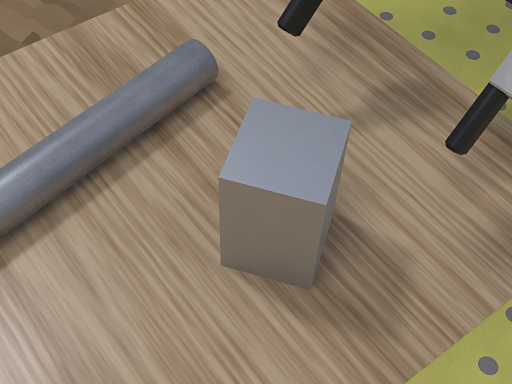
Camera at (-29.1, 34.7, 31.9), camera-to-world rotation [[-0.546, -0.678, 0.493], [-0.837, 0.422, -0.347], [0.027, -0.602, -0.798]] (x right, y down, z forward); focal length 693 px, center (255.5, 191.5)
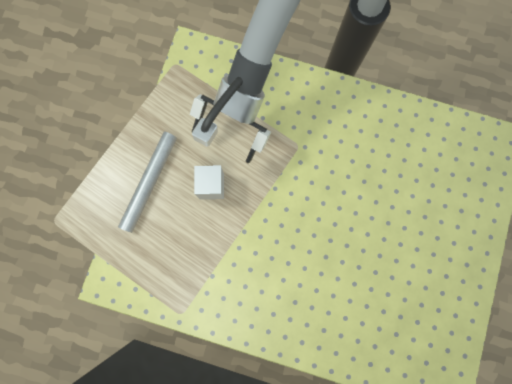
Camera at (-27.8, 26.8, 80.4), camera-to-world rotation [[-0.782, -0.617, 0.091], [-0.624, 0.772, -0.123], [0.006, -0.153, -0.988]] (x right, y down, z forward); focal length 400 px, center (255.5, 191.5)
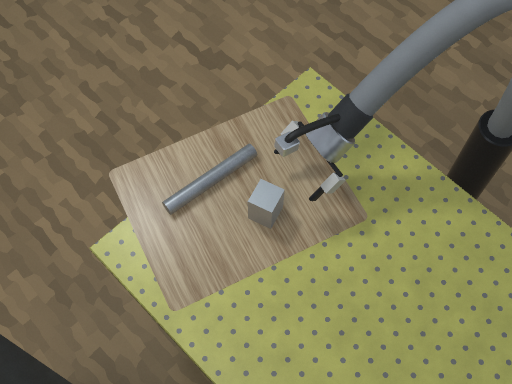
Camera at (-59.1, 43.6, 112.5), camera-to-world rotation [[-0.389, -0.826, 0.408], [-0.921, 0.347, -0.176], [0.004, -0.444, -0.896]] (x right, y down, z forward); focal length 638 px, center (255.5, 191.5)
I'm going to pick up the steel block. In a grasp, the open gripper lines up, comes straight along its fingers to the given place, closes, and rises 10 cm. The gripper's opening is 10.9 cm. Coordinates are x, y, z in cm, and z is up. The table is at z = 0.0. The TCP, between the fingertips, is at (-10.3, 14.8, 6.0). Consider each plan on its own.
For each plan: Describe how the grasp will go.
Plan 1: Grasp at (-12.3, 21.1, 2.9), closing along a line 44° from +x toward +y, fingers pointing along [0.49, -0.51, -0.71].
It's held firmly, and lifts cleanly.
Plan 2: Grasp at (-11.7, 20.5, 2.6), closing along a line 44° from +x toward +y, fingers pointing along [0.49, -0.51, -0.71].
It's held firmly, and lifts cleanly.
